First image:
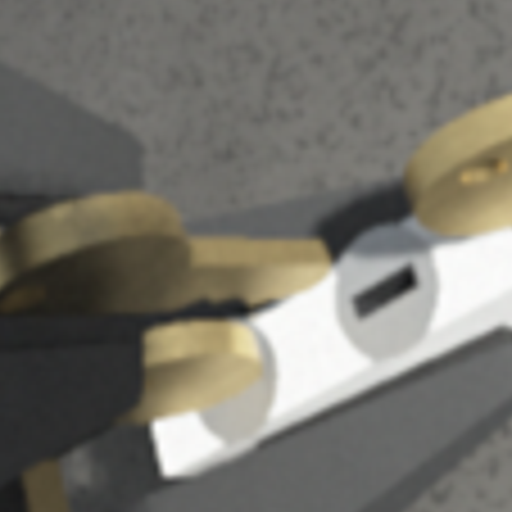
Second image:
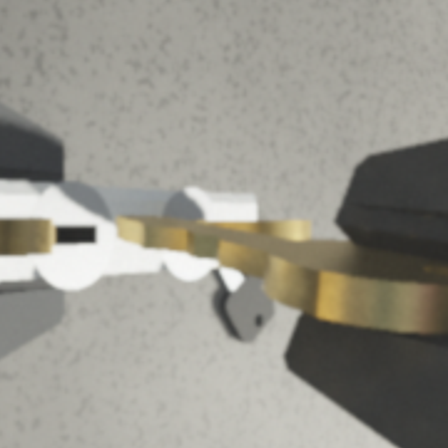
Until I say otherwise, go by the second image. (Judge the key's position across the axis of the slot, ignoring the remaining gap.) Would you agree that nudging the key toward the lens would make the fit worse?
Yes
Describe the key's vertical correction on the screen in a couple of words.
Move it down
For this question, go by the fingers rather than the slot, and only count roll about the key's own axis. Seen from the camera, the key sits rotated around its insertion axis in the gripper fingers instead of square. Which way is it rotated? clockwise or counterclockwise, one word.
counterclockwise
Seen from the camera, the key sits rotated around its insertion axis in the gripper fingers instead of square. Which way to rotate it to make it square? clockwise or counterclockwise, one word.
clockwise
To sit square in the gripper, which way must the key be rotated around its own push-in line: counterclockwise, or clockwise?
It must be rotated clockwise, by 30 degrees.
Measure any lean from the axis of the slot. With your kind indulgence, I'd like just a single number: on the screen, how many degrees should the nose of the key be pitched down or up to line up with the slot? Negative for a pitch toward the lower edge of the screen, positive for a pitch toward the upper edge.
-9°
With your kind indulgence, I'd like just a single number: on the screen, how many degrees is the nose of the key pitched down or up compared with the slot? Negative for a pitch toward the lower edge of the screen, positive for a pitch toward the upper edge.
+9°
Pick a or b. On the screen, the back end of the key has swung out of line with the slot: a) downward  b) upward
a
